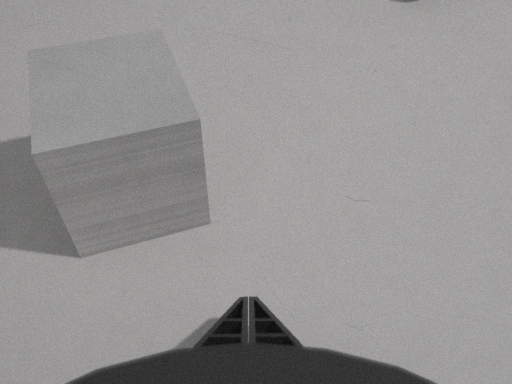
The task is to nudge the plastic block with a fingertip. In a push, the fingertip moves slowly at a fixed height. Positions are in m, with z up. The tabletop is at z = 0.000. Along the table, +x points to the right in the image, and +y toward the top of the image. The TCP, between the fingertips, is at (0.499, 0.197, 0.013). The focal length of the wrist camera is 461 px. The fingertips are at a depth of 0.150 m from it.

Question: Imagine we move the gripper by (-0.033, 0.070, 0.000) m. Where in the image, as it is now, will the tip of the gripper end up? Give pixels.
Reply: (172, 160)

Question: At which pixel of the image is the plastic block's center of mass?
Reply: (122, 140)

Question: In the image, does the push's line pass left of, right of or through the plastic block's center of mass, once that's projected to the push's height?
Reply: Right of it

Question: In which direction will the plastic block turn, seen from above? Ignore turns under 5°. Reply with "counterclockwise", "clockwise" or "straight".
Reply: counterclockwise
